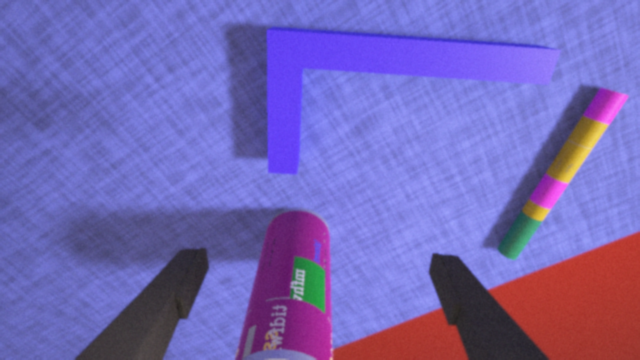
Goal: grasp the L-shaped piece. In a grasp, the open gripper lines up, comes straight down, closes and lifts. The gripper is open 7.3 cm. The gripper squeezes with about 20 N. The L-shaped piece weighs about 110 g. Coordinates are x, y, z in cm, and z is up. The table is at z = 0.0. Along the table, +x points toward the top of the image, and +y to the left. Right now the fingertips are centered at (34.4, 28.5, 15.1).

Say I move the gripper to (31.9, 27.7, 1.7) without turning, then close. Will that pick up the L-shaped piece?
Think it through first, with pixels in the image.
Open fingertips: (281, 158) and (384, 161)
Their height above the table: 1.7 cm
Way in: a finger hits the L-shaped piece at (278, 158).
Answer: No

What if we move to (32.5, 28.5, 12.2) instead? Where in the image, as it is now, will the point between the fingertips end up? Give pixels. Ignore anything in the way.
(320, 250)

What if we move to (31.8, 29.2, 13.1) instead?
(302, 276)

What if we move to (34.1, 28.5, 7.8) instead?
(321, 170)

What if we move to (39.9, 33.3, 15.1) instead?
(132, 89)

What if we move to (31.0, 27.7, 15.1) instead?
(341, 330)

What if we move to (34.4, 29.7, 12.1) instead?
(290, 210)

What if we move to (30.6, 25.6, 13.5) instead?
(389, 305)
